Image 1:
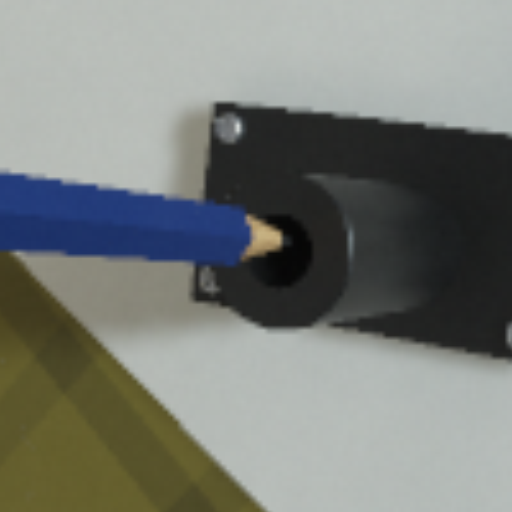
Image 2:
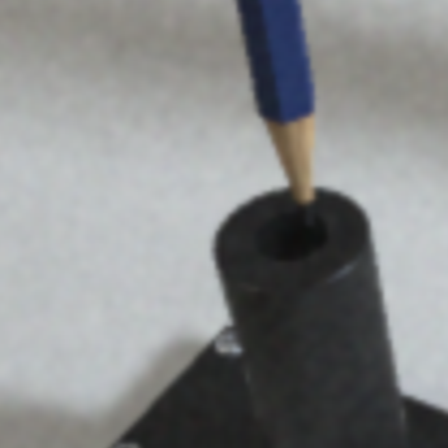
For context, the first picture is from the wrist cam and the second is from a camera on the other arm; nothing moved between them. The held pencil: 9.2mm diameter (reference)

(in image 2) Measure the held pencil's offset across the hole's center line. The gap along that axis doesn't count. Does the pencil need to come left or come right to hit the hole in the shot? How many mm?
Left, 3.0 mm
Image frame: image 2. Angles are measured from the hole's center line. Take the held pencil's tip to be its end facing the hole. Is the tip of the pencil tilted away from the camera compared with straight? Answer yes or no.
no
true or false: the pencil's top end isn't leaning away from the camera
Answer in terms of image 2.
false
